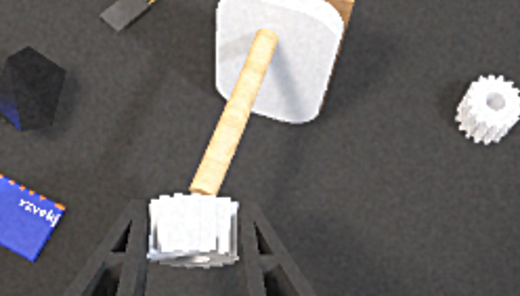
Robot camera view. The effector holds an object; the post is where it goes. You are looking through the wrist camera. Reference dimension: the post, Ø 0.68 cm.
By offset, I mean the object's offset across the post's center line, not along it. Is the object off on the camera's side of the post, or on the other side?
the camera's side
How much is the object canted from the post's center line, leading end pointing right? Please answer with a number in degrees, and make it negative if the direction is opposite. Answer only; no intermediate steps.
-20.9
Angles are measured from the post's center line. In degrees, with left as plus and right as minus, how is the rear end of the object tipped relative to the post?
-20.9°
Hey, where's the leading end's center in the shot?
x=193, y=206
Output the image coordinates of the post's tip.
x=202, y=193
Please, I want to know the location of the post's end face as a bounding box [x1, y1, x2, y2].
[189, 187, 214, 200]
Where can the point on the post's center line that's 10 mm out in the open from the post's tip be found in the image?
x=186, y=228
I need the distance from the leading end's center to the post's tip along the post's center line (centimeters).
0.51 cm
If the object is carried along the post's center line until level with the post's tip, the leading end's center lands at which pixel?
x=201, y=189
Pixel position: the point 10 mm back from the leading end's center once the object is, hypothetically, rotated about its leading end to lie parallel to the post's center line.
x=177, y=242
